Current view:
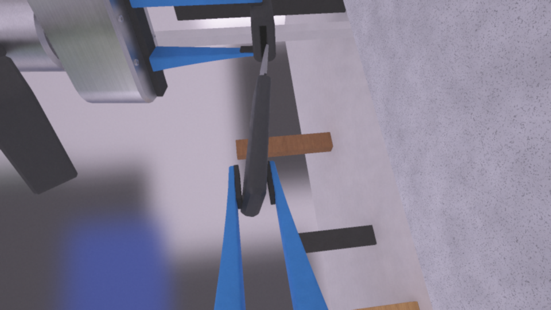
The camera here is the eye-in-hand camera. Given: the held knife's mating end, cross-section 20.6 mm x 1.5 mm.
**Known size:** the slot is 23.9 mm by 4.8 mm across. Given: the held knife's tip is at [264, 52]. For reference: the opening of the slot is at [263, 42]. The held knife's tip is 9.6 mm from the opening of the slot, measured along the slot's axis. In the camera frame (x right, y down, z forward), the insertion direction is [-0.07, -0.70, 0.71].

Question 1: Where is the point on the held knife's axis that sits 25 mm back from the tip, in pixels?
[263, 71]
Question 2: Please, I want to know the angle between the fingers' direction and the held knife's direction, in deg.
9.0°
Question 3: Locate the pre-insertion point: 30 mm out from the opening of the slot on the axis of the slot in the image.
[265, 63]
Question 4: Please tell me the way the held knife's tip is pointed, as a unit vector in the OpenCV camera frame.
[0.02, -0.71, 0.70]
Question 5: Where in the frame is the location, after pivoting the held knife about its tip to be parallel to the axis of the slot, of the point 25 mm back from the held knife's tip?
[266, 70]
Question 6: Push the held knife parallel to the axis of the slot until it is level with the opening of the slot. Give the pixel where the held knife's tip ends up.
[264, 46]
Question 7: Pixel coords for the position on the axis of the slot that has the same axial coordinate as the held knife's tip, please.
[264, 49]
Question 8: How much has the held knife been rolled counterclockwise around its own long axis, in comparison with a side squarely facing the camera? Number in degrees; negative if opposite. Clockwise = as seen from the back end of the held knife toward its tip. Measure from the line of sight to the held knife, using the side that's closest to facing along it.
-8.1
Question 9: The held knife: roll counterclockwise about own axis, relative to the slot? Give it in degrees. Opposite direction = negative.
-15.5
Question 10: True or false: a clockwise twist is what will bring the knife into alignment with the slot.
False
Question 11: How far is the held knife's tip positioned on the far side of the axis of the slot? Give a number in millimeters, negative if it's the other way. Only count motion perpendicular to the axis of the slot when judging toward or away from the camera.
2.6
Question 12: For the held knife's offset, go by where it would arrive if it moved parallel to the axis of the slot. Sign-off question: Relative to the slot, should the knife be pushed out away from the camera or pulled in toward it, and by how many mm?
In toward the camera, 2.6 mm
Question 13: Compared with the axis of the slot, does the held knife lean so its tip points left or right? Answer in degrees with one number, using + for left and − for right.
-4.9
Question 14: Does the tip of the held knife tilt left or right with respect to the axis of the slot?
right
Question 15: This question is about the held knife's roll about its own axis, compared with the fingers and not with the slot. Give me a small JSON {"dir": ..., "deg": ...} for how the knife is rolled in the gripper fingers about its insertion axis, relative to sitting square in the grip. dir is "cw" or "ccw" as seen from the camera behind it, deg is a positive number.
{"dir": "cw", "deg": 15.5}
